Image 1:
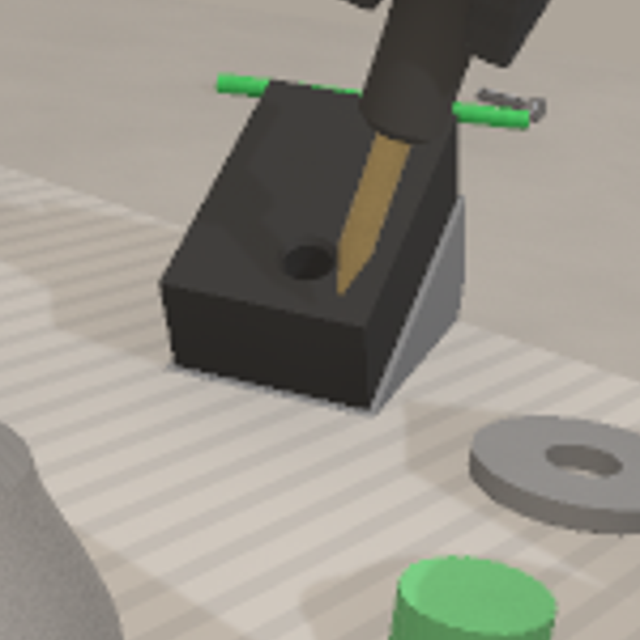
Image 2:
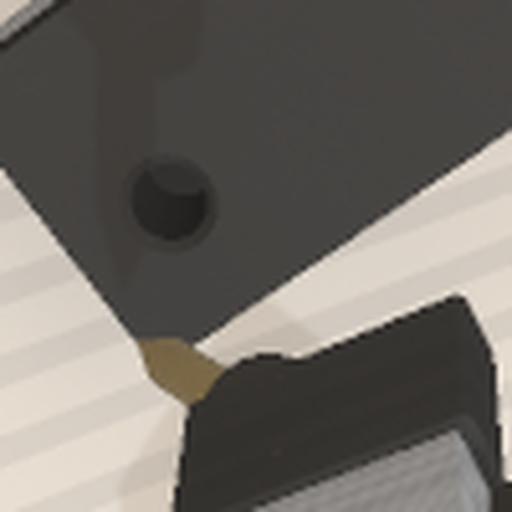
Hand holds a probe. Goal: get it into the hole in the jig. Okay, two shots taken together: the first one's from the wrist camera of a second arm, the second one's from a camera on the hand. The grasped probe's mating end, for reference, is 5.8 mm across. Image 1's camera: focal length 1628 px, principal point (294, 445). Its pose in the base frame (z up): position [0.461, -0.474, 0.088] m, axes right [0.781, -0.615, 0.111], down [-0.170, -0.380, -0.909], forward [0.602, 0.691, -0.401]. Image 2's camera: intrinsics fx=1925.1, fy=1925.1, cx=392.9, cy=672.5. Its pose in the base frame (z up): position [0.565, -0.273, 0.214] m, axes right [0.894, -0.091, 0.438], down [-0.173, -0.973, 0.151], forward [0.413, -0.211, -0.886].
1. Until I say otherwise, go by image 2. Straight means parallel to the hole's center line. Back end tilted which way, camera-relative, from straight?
Toward the camera.
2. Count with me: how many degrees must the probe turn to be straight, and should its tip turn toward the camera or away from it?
12 degrees, toward the camera.
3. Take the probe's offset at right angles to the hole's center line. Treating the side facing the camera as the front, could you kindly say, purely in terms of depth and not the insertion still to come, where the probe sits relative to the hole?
Behind it
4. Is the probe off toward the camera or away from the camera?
away from the camera
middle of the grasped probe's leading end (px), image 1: (340, 293)
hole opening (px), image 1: (307, 258)
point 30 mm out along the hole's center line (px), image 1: (296, 128)
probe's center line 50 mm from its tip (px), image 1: (436, 15)
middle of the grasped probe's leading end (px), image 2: (141, 344)
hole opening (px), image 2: (168, 204)
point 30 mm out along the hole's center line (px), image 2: (145, 281)
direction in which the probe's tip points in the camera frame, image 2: [-0.47, -0.38, 0.80]
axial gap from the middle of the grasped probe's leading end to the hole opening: 5.3 mm
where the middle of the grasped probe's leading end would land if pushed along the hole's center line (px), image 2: (145, 330)
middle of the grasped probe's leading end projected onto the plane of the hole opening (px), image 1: (341, 314)
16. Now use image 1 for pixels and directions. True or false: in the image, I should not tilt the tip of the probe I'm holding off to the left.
True
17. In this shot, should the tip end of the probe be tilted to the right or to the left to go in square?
It should be tilted to the right.
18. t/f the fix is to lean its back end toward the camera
true
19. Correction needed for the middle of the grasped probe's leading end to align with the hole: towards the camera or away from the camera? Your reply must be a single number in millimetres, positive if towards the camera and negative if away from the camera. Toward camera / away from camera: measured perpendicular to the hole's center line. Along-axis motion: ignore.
-14.0
